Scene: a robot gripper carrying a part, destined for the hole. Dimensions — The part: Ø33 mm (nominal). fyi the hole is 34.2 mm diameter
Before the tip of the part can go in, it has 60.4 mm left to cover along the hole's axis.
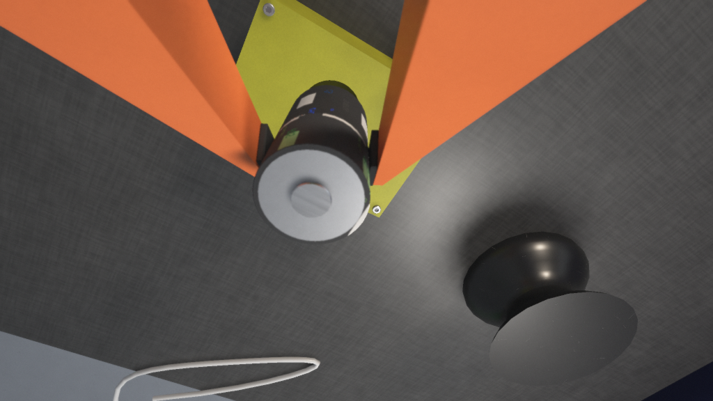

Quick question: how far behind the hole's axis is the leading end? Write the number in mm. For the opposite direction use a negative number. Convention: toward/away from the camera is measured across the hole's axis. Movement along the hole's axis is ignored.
-12.8

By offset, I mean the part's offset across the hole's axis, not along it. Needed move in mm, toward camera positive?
-12.8 mm

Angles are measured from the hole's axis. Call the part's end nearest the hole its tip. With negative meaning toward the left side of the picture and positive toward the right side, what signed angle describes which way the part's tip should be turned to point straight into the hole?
-3°

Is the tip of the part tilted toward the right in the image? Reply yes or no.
yes

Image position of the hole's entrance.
(330, 110)

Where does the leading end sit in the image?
(328, 124)

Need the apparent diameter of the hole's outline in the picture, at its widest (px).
59 px

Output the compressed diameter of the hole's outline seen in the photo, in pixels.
57 px

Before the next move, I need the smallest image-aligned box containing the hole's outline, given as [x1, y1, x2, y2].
[301, 80, 359, 137]

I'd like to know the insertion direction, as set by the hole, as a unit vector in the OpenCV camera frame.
[-0.04, -0.52, 0.85]

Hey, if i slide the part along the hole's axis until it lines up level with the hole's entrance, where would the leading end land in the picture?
(331, 87)

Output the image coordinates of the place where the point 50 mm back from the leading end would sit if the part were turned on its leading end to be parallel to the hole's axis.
(323, 180)
